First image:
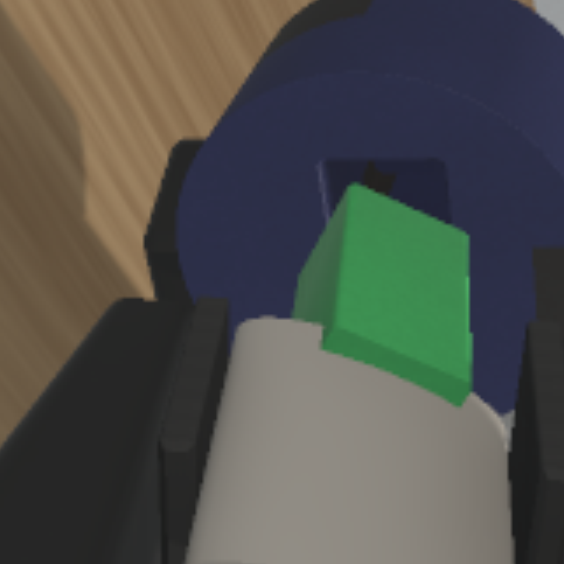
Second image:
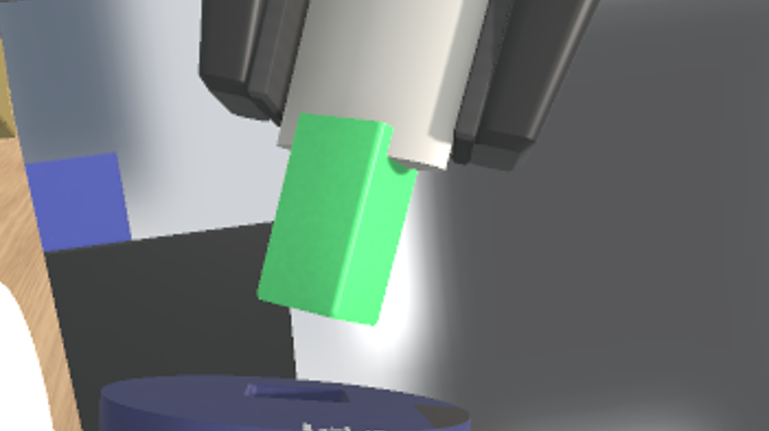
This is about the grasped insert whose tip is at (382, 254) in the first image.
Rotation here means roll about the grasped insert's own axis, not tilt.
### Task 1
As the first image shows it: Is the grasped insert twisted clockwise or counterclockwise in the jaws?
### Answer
Clockwise
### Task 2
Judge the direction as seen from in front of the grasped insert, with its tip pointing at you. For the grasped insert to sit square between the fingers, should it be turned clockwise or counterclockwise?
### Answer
Clockwise
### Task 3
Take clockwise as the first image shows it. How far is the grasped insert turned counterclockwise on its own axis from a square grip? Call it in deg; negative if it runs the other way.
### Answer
-23
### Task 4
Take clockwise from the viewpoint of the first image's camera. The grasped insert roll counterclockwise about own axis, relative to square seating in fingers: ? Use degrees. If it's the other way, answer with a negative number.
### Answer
-23
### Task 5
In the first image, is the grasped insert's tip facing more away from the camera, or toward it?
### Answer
Away
